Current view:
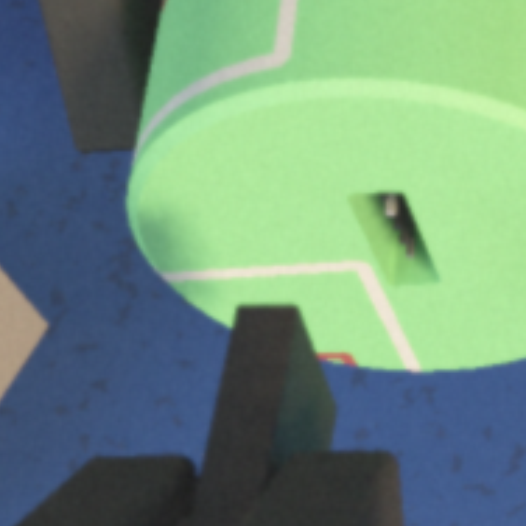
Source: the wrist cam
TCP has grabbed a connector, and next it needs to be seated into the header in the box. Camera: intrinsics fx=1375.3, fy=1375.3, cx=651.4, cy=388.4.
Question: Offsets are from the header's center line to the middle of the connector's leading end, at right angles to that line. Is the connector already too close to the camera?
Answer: Yes
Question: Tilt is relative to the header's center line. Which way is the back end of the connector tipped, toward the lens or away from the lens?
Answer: Toward the lens
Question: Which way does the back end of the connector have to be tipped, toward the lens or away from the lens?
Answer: Away from the lens
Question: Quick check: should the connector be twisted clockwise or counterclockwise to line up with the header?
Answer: counterclockwise
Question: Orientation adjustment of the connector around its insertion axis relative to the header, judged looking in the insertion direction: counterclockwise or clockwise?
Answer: counterclockwise
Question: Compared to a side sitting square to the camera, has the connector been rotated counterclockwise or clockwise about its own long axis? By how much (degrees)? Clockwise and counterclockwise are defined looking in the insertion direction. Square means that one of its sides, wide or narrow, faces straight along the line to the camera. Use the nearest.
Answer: counterclockwise, 19 degrees
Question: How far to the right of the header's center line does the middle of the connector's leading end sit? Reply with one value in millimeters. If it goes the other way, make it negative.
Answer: -8.1
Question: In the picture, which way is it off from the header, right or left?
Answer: left
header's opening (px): x=396, y=241
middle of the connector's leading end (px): x=290, y=357
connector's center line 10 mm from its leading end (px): x=270, y=462
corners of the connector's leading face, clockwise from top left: x=235, y=301, x=298, y=301, x=339, y=408, x=282, y=408
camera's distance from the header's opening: 13.3 cm
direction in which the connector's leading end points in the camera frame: [0.01, -0.84, 0.55]
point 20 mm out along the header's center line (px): x=381, y=431
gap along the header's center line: 17.6 mm
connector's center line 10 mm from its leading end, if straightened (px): x=277, y=468
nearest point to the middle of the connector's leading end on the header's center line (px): x=382, y=407
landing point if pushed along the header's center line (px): x=310, y=183
